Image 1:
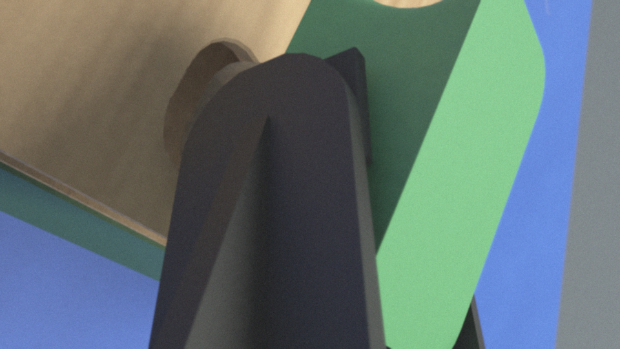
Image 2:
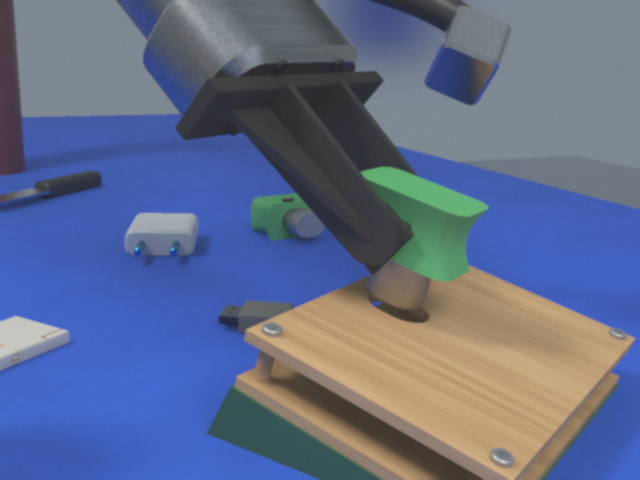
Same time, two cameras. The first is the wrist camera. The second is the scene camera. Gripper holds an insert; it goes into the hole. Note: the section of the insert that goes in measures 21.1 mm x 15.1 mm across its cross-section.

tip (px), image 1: [227, 129]
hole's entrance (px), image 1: [217, 110]
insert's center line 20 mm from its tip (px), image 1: [333, 148]
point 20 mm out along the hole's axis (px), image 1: [318, 125]
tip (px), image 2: [394, 295]
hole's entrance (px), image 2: [399, 307]
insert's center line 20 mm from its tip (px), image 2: [408, 243]
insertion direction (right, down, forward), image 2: [-0.21, 0.91, 0.37]
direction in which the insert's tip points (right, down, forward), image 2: [-0.21, 0.91, 0.37]
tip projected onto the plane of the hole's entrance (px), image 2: [392, 304]
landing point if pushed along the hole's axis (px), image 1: [213, 126]

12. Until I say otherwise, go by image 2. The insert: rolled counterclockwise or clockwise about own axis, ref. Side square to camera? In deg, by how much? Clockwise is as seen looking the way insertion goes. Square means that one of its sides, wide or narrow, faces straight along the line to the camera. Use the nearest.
24° clockwise

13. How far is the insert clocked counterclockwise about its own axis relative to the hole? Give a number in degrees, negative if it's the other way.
0

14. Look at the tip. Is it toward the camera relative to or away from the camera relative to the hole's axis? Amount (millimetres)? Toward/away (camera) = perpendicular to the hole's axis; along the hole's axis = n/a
0 mm
